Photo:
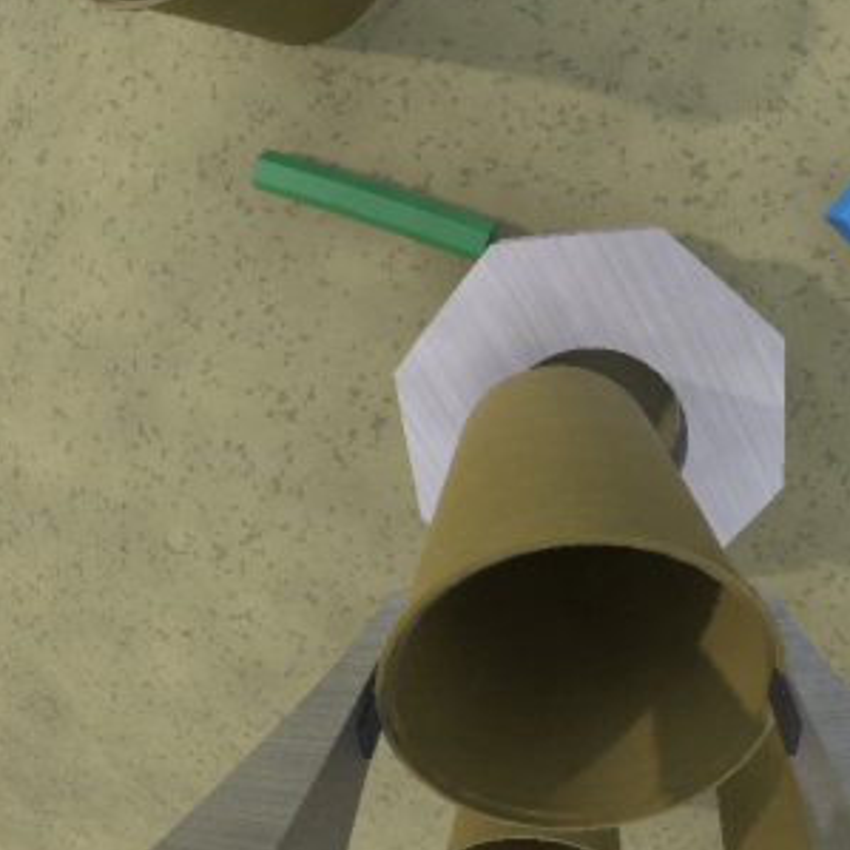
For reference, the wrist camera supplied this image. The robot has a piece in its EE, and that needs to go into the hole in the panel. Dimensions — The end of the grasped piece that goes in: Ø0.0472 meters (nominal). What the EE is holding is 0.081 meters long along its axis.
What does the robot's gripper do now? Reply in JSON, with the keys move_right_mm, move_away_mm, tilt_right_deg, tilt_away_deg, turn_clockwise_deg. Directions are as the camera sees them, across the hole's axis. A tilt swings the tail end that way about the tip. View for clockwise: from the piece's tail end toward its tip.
{"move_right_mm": 8.3, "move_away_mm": 0.1, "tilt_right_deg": -5, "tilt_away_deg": -4, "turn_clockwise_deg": 0}
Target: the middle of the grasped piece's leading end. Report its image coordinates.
[556, 460]
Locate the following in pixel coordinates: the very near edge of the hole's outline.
[597, 347]
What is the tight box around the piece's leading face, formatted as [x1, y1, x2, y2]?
[457, 366, 655, 544]
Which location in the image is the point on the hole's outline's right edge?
[687, 448]
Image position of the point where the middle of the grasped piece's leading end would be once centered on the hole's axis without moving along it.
[591, 463]
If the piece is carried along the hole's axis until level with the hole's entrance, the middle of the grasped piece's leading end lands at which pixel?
[559, 440]
